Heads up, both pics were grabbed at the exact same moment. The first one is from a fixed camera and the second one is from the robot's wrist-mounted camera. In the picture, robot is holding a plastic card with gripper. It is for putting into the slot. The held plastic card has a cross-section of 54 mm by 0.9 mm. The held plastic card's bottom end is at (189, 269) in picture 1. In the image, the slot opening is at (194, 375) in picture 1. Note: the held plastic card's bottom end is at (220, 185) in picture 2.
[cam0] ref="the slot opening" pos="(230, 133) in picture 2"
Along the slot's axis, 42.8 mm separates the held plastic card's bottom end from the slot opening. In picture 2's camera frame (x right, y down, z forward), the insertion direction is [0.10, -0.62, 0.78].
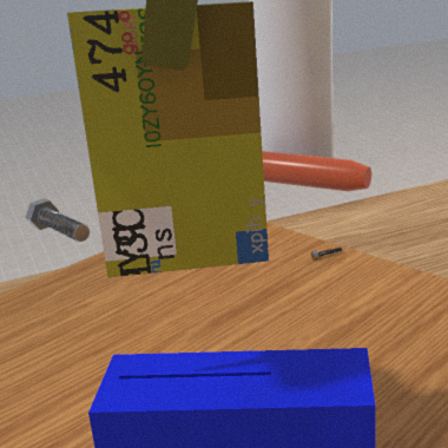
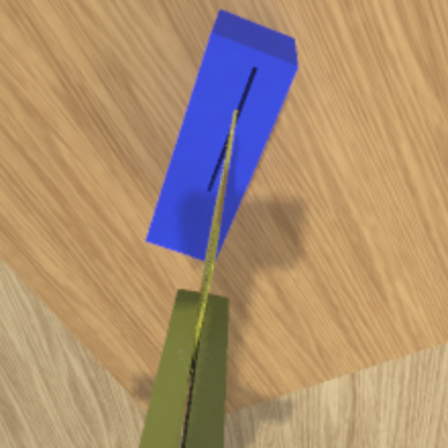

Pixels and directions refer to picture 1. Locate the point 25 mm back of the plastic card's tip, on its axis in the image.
(182, 200)
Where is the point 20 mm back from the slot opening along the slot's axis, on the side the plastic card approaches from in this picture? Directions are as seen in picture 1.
(189, 327)
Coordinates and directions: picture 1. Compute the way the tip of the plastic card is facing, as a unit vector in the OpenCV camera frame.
[0.04, 0.92, 0.38]
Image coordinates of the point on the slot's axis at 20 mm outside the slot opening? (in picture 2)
(227, 153)
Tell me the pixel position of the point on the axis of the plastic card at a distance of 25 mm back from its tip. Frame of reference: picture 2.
(214, 221)
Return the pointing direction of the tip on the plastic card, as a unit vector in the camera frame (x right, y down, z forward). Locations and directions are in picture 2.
[0.10, -0.62, 0.78]
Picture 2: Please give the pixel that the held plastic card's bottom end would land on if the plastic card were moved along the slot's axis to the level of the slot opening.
(228, 138)
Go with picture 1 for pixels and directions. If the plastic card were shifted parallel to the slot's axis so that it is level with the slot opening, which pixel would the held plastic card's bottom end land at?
(200, 375)
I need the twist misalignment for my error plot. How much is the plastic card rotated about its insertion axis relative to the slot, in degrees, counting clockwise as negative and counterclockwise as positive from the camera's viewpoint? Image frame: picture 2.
9.3°
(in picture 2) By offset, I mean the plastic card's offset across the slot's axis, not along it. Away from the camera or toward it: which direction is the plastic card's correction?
Toward the camera.
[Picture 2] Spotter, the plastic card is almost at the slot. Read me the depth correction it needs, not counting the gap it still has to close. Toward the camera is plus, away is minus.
+2.2 mm
